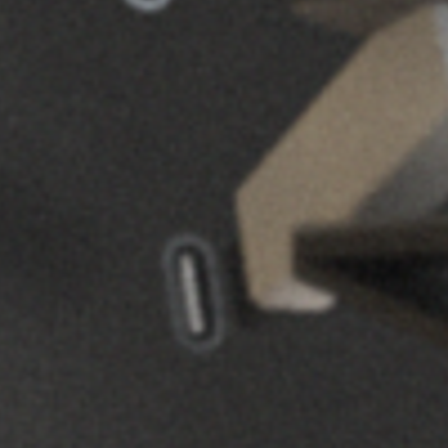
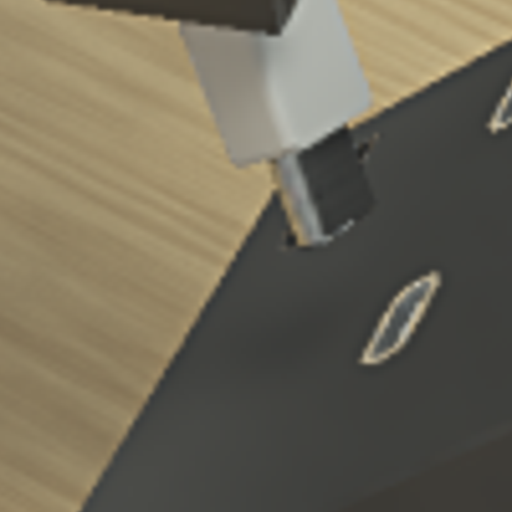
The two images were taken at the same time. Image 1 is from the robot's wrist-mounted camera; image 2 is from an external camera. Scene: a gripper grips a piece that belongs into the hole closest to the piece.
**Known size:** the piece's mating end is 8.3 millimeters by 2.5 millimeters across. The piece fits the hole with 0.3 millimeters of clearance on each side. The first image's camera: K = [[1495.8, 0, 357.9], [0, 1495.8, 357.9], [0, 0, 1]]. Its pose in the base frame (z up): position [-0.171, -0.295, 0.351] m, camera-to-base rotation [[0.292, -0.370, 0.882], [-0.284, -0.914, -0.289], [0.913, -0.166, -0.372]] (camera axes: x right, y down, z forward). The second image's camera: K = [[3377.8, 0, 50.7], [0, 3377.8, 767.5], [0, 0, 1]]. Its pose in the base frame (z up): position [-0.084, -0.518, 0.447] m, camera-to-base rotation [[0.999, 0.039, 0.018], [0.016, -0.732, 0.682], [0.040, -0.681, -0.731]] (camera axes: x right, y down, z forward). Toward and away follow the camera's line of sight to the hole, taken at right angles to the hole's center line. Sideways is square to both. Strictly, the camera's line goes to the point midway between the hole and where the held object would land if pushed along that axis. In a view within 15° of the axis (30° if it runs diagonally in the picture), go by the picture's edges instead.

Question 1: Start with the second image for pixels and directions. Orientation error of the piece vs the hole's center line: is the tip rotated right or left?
Left

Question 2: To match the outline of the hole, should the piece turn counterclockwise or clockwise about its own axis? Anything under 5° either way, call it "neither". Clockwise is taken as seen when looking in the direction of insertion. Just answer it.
Counterclockwise

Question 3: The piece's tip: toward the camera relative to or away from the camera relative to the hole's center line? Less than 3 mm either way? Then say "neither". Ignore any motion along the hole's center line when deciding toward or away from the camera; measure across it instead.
neither

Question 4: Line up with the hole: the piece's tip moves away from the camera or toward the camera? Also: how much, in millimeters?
Away, 1.9 mm

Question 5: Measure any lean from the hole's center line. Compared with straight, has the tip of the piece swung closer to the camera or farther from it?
closer

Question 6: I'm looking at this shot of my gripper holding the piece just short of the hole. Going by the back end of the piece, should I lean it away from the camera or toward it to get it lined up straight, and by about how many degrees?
Toward the camera, 6°
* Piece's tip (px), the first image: (243,287)
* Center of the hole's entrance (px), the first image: (193,293)
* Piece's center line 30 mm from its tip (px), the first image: (424,103)
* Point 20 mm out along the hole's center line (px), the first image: (262,254)
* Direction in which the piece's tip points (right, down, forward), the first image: [-0.47, 0.38, 0.79]
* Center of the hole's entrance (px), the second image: (401,319)
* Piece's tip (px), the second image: (339,227)
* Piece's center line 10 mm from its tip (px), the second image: (289,97)
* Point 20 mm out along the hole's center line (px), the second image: (233,113)
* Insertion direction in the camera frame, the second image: [0.64, 0.69, 0.34]
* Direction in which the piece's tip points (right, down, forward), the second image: [0.38, 0.88, 0.28]
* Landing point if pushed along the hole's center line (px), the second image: (414,319)
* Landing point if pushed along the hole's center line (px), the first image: (213,302)

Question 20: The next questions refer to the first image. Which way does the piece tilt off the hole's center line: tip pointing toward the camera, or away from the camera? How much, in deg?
Toward, 16°

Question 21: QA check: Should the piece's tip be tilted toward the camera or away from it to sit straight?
The tip should be tilted 16° away from the camera.
